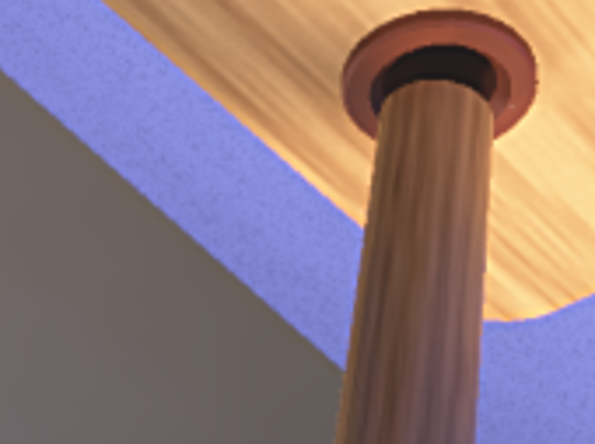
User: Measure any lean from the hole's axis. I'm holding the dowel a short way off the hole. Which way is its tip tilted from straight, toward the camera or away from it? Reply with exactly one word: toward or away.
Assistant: away
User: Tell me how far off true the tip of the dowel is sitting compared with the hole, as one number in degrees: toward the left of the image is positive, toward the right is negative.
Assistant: -7°
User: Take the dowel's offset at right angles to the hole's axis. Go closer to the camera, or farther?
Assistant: Closer.
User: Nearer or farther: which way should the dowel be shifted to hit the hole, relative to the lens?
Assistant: Nearer
